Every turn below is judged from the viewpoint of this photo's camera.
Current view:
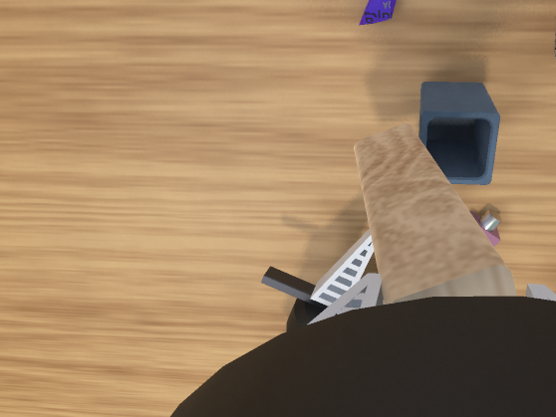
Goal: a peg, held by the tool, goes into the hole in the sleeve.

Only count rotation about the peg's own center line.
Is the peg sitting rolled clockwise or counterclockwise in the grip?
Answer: counterclockwise

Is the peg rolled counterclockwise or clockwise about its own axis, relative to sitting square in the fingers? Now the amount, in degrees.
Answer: counterclockwise, 19 degrees
